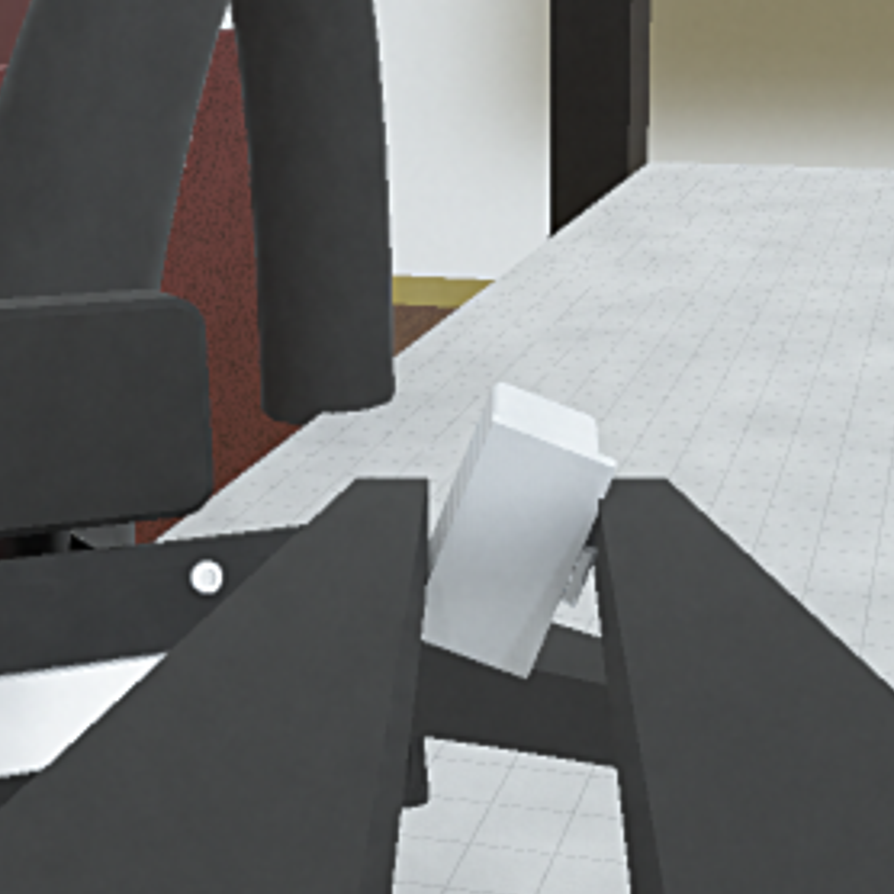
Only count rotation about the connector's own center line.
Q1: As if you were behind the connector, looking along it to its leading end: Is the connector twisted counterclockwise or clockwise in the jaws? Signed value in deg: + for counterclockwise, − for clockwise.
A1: -22

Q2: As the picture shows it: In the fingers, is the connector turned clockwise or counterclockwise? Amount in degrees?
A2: clockwise, 22°

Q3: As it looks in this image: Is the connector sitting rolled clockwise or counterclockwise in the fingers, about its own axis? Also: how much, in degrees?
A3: clockwise, 22°
